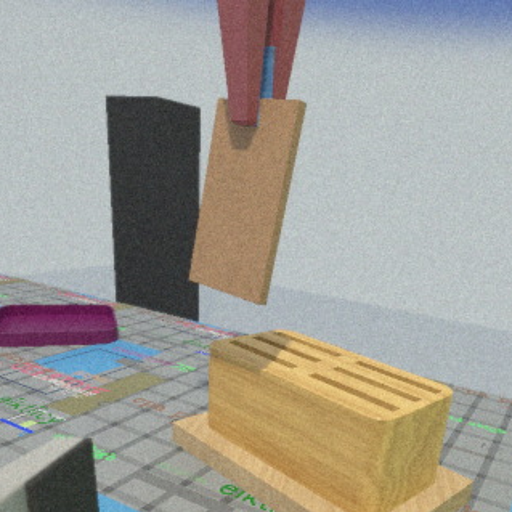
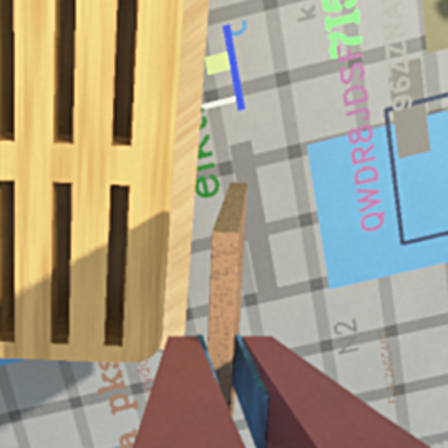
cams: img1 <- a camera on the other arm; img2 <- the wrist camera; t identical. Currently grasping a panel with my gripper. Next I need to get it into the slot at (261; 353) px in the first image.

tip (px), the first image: (225, 292)
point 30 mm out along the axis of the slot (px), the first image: (264, 304)
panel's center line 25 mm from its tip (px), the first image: (234, 242)
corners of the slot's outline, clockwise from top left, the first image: (227, 341), (236, 340), (299, 366), (290, 368)
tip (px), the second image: (234, 277)
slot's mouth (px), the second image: (116, 268)
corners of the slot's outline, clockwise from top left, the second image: (110, 184), (130, 185), (122, 346), (103, 345)
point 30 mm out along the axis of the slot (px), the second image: (116, 290)
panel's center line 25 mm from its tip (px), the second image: (231, 297)
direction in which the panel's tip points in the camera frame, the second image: [0.17, -0.31, 0.94]
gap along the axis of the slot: 42 mm
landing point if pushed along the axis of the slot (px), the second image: (217, 248)
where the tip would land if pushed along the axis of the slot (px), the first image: (223, 368)
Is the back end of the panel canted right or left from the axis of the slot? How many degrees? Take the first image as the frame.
8° right
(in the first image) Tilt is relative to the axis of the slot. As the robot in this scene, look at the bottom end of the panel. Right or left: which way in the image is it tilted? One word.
left
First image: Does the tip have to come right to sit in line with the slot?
yes
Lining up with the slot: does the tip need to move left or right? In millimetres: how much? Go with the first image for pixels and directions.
21 mm right
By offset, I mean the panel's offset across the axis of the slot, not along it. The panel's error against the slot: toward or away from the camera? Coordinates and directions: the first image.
Toward
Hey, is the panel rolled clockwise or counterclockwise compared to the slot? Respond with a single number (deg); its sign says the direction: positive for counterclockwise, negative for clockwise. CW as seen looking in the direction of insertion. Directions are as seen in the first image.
2
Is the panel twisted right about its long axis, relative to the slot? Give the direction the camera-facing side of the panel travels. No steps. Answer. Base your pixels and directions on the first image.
yes
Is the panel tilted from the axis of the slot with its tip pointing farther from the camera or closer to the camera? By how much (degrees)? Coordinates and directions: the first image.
5° closer
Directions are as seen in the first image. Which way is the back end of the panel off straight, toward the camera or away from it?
Away from the camera, by 5°.
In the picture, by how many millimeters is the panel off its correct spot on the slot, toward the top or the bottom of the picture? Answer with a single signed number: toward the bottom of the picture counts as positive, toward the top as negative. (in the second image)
-7 mm
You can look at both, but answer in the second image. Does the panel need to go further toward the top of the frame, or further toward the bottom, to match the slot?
Further toward the bottom
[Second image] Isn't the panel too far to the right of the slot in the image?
Yes
